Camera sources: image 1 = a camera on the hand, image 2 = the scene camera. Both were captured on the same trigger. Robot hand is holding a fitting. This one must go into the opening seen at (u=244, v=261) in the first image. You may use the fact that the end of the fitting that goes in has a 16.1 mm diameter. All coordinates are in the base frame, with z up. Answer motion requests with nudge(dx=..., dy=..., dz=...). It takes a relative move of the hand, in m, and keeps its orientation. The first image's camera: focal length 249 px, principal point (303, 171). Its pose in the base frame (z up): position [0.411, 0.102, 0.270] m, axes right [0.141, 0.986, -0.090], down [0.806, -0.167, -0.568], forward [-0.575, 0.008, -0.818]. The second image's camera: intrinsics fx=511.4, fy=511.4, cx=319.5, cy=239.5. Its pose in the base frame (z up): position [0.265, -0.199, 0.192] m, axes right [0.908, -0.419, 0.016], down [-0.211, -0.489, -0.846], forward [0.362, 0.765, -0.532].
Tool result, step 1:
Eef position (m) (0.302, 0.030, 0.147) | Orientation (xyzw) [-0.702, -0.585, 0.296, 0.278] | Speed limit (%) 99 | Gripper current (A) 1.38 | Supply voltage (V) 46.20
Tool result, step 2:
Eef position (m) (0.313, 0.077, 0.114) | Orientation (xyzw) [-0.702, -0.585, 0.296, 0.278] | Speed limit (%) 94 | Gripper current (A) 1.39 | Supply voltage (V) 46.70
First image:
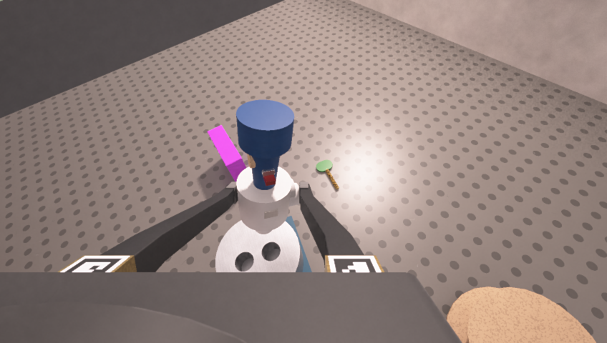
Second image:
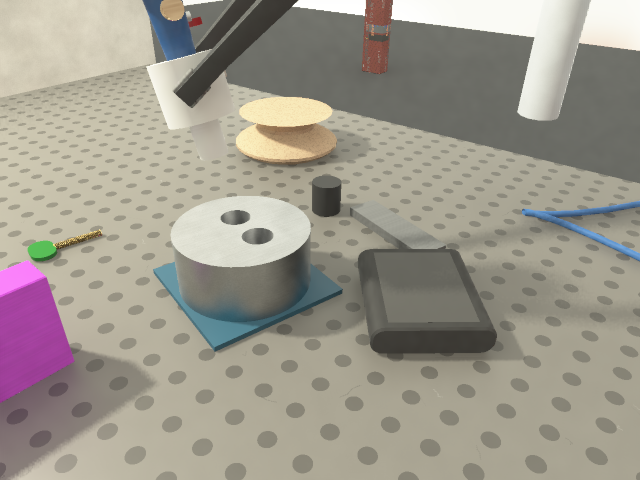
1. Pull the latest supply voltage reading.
46.70 V
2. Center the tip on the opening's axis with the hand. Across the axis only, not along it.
nudge(dx=0.013, dy=-0.028, dz=0.000)
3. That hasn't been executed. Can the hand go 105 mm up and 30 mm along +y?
nudge(dx=0.000, dy=0.030, dz=0.105)
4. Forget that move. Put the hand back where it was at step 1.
nudge(dx=-0.011, dy=-0.047, dz=0.033)
